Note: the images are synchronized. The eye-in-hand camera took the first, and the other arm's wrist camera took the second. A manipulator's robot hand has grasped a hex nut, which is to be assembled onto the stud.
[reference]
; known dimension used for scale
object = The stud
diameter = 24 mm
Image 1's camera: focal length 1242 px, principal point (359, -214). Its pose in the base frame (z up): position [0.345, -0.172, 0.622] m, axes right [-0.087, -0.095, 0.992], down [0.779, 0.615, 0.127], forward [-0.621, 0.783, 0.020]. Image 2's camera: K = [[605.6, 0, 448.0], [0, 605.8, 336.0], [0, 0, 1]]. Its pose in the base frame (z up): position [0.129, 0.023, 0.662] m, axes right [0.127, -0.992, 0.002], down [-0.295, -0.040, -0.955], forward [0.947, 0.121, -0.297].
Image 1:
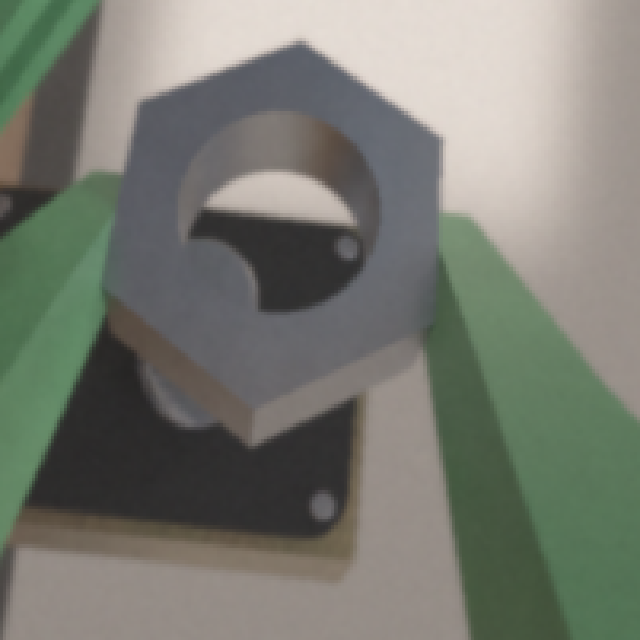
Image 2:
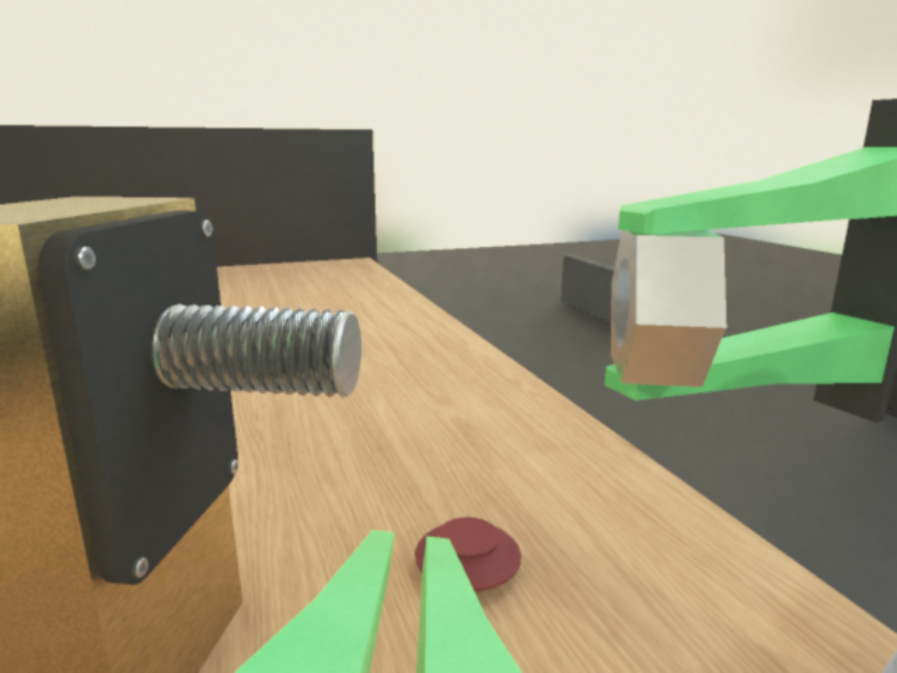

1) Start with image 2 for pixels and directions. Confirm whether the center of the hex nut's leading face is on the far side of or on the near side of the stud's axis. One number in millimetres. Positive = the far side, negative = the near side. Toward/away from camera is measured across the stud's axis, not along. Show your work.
Image 2: leading end at (621, 301), stud at (350, 354)
Image 1: leading end at (274, 261), stud at (194, 300)
Let g be the gap along the axis, d the offset away from image 2's camera, and s the offset downward in image 2
s ≈ -16.9 mm
In image 2 it looks 71.4 mm out along the axis: 0.96 g + 0.28 d + 0.01 s = 71.4
In image 1 it looks 3.8 mm out along the axis: 0.27 g - 0.85 d + 0.45 s = 3.8
Solving: g = 71.8 mm, d = 9.4 mm
=> 9.4
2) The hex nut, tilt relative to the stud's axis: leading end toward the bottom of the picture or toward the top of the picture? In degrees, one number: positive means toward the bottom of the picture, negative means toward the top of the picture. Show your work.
Leading end at (621, 301)
20 mm back along its center line: (699, 304)
If it were straight, that would be at (699, 303)
The difference has a component of 0.4 px toward the bottom of the picture
At about 3.77 px/mm, that's 0.4 / 3.77 = 0.1 mm
Its tail end leans asin(0.1 / 20) = 0° that way
=> 0
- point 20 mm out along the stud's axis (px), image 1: (193, 266)
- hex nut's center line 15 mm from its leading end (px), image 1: (278, 222)
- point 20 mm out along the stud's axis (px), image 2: (424, 357)
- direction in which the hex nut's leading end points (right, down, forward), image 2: [-0.99, -0.05, 0.12]
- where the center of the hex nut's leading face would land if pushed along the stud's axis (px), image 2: (362, 293)
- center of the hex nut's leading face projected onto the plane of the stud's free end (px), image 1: (257, 388)
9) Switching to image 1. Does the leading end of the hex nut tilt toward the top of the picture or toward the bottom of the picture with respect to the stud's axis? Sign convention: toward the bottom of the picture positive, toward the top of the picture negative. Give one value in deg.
0
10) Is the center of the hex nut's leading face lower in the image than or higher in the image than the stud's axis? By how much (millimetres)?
14.8 mm lower
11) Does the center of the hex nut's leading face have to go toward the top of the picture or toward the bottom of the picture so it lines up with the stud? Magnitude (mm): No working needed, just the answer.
14.8 mm up
